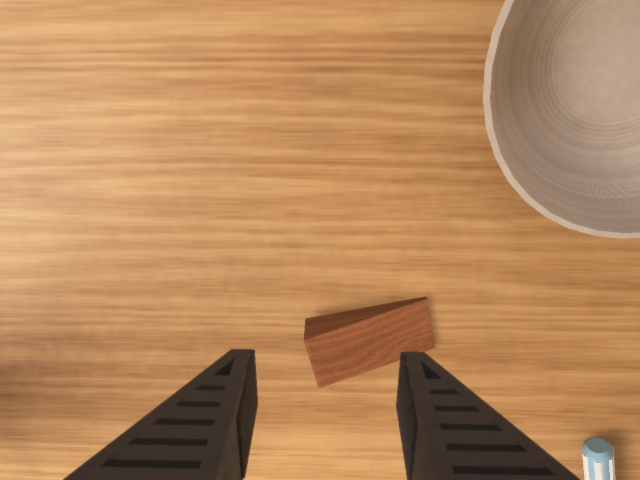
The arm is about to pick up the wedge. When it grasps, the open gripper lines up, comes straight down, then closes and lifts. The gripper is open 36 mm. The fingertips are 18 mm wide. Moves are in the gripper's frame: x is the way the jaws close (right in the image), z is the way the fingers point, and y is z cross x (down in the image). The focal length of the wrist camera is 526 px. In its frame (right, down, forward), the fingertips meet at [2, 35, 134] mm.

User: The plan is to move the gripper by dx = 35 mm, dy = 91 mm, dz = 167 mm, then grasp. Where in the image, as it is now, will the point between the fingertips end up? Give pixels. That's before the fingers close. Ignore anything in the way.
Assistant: [384, 312]

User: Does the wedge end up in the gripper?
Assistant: No.

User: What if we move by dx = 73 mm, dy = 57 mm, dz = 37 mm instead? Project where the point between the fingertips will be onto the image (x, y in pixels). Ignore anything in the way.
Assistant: [527, 436]

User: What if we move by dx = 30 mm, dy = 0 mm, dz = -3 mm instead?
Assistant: [446, 387]
